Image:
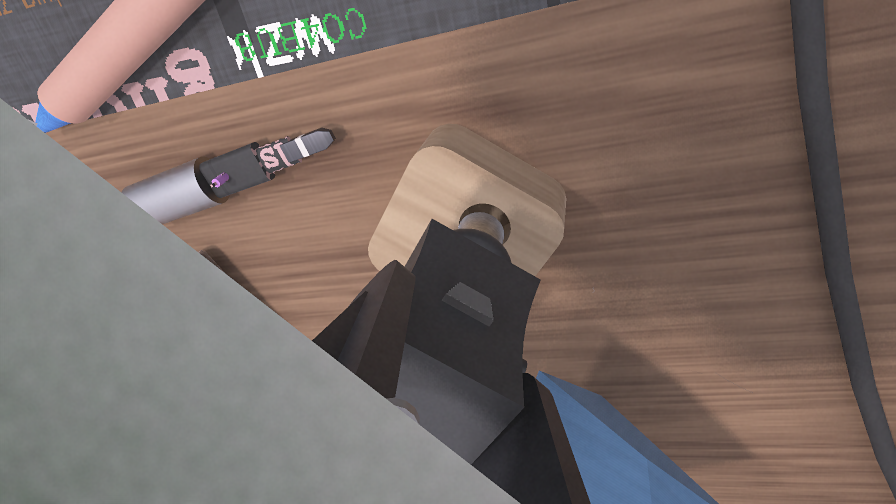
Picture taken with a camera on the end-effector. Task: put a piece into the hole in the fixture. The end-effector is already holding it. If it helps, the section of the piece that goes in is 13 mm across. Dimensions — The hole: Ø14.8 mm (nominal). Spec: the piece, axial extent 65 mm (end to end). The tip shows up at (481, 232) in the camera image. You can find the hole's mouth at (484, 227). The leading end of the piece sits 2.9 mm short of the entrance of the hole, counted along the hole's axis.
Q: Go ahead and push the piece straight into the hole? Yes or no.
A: Yes. It's lined up and straight, so push it straight in.
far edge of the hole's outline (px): (477, 248)
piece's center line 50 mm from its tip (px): (440, 350)
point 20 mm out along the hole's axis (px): (472, 264)
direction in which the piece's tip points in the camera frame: [0.22, -0.50, 0.84]
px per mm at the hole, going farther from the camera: 3.1
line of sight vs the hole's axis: 29°
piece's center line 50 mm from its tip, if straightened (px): (440, 350)
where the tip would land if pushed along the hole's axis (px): (483, 227)
